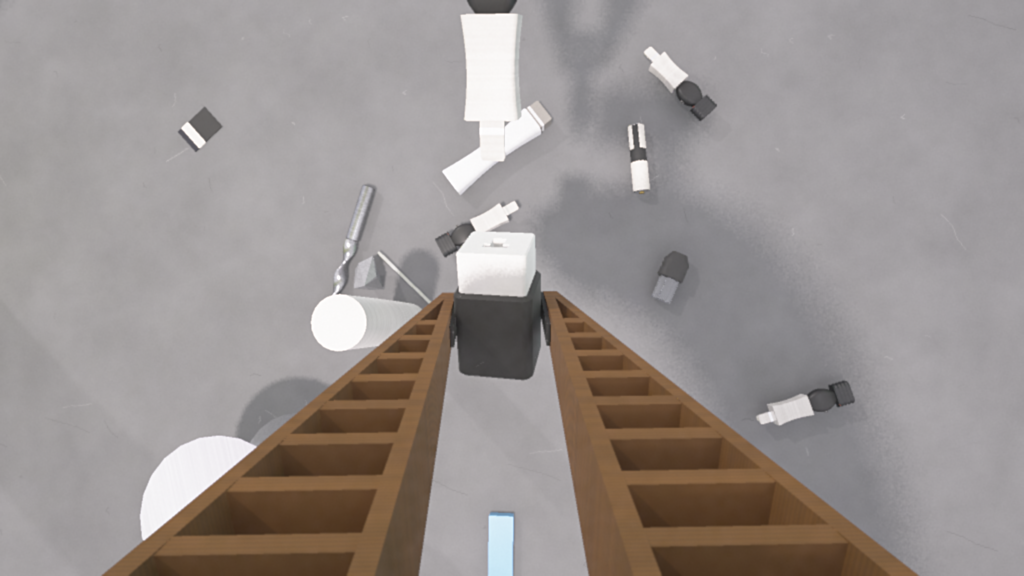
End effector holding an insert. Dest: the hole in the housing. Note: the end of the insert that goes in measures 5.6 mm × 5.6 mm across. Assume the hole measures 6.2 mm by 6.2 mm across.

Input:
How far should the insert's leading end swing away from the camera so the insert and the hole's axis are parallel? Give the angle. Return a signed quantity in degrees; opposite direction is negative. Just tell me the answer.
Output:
1
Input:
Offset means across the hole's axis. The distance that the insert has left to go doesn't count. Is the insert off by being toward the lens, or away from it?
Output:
Away from the lens, 1.8 mm.
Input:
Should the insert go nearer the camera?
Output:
Yes
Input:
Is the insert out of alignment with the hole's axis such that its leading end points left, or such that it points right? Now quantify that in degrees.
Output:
Left, 1°
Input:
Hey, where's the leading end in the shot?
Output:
(494, 159)
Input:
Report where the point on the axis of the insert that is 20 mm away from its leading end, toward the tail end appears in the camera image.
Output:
(493, 70)
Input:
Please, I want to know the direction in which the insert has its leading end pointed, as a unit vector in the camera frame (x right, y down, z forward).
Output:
[0.01, 0.92, 0.40]
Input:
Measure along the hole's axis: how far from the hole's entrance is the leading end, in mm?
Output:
20.8 mm
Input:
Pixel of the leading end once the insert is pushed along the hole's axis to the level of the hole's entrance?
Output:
(497, 240)
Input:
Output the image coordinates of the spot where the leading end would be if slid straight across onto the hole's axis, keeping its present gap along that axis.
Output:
(494, 160)
